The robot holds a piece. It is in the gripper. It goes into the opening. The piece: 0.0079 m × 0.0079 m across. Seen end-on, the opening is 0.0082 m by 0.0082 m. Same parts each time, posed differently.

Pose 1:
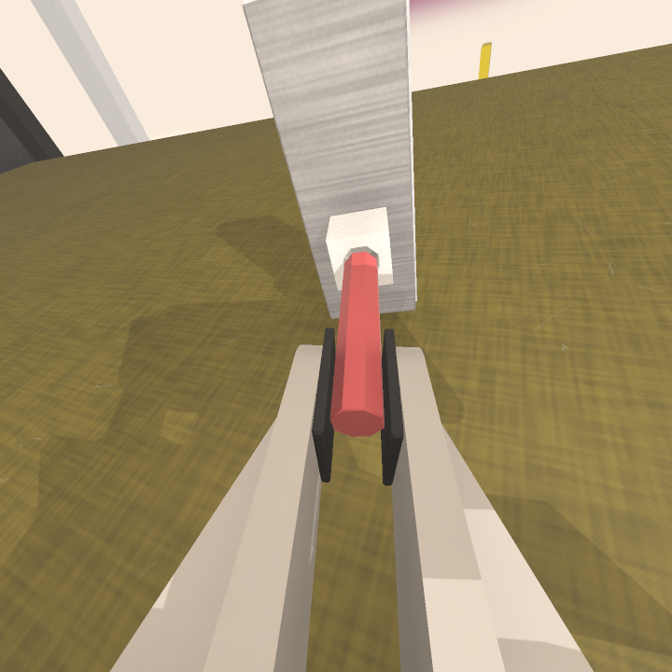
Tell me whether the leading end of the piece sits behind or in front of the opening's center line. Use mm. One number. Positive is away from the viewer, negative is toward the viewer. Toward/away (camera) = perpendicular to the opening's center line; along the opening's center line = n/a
0.0
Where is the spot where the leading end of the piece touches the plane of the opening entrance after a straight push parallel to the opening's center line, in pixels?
[361, 263]
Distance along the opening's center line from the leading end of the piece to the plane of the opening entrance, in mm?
1.3 mm

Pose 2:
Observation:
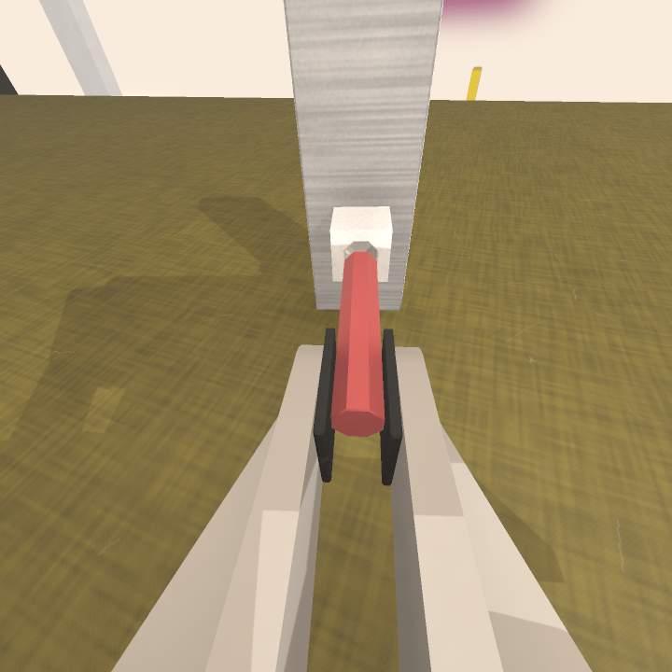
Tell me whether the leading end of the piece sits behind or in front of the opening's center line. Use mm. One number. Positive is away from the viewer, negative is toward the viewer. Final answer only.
0.0
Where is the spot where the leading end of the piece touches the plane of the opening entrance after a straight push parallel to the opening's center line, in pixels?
[360, 257]
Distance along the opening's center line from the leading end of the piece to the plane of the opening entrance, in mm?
3.8 mm

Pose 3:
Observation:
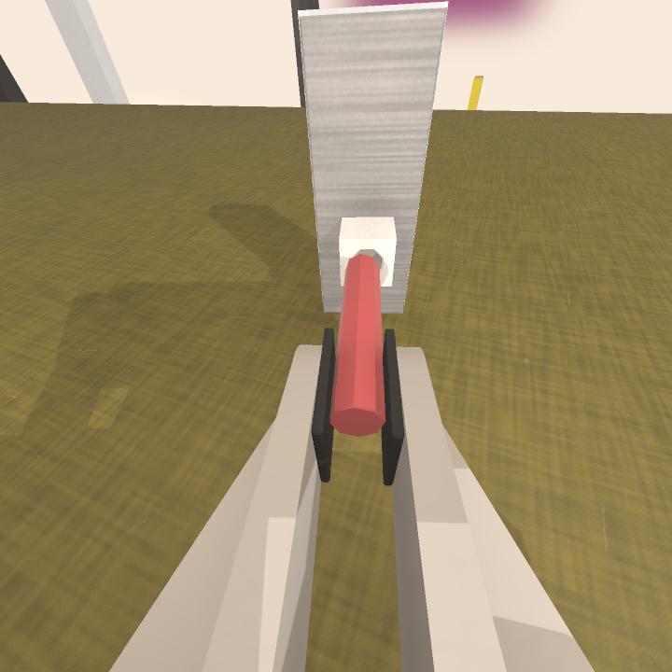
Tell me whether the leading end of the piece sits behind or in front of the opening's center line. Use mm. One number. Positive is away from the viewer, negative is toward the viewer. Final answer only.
-3.9
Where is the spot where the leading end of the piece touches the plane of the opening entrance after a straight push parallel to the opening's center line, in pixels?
[362, 251]
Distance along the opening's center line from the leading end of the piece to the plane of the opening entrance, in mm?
8.6 mm

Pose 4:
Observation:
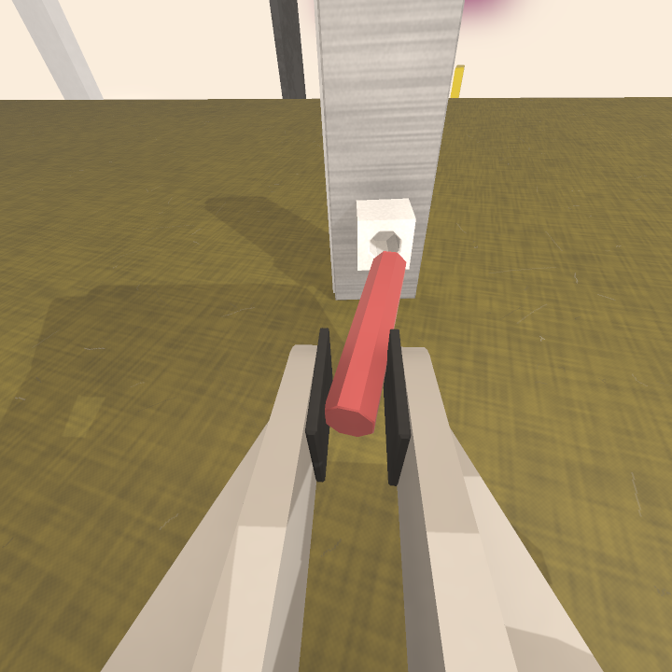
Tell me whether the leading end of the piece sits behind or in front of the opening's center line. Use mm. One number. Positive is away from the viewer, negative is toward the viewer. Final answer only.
-1.4
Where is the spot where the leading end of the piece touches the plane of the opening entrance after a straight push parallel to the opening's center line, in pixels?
[385, 241]
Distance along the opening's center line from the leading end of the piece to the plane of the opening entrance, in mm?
11.9 mm

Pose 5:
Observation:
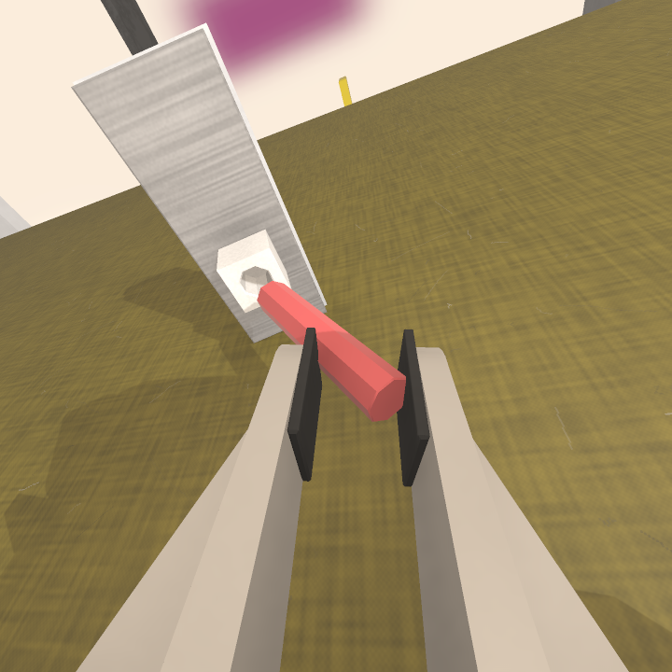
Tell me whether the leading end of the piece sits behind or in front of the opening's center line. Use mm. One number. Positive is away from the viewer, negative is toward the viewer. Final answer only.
-1.3
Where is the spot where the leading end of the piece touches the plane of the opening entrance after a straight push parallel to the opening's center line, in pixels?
[269, 276]
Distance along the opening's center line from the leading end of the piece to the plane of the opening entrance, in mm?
10.6 mm

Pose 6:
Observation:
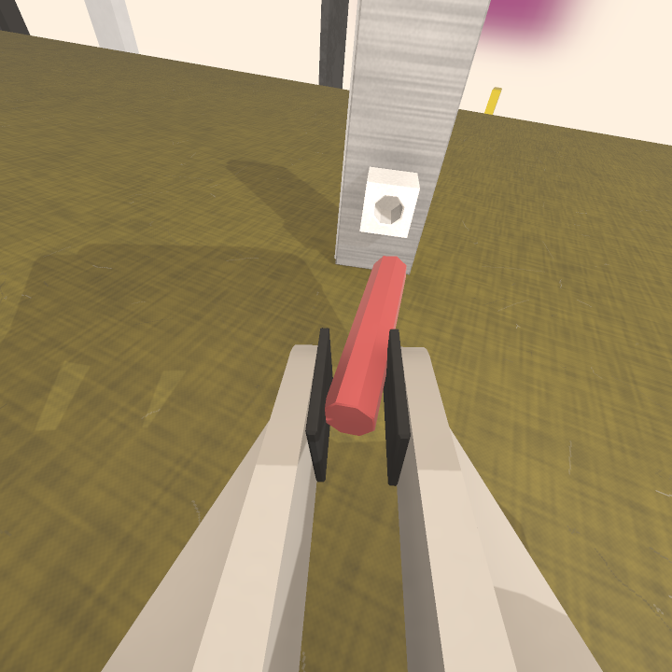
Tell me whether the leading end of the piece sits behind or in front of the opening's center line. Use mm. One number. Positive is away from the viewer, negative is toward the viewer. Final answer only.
3.9
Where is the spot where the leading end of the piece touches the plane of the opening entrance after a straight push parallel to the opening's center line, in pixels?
[390, 223]
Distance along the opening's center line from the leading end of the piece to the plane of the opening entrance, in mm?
25.9 mm

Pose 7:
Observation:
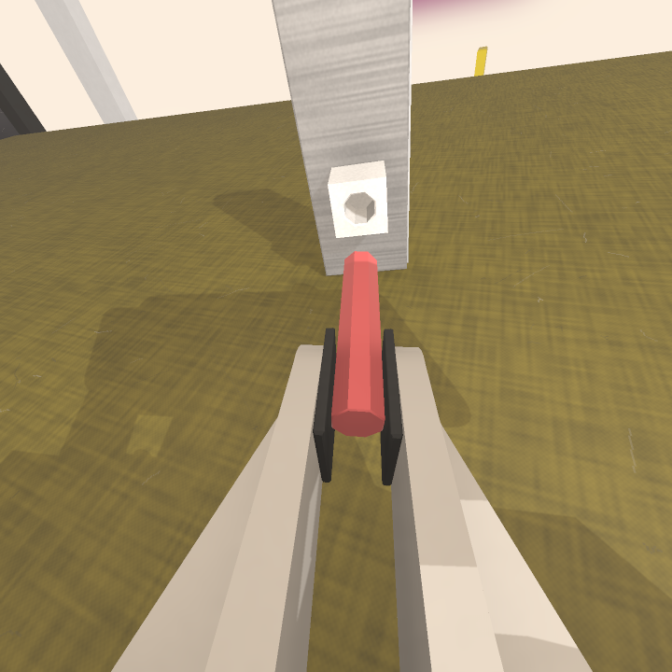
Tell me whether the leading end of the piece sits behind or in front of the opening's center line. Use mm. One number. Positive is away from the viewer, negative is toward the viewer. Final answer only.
6.7
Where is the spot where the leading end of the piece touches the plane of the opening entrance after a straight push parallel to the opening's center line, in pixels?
[360, 232]
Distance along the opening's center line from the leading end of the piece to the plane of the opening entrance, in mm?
17.0 mm

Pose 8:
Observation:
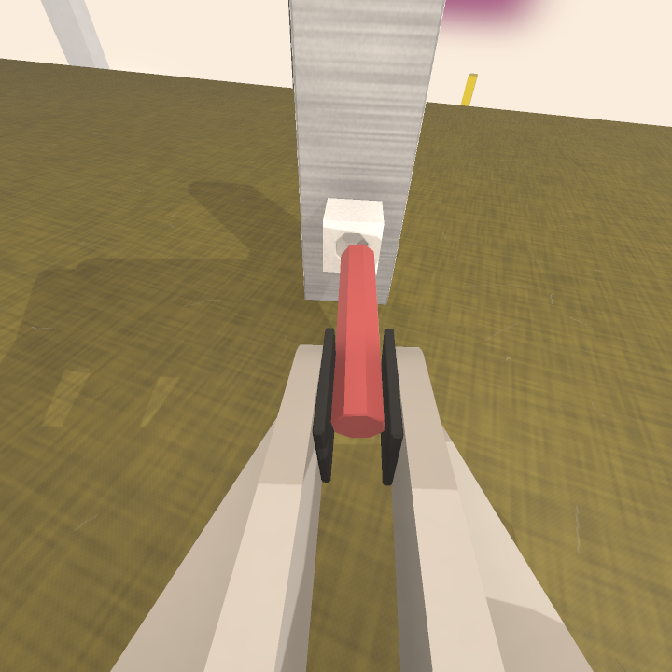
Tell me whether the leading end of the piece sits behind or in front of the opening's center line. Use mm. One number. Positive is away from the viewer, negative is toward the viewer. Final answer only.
-1.5
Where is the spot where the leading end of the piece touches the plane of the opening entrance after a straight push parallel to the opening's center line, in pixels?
[358, 244]
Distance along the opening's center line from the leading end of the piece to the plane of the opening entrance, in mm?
6.8 mm
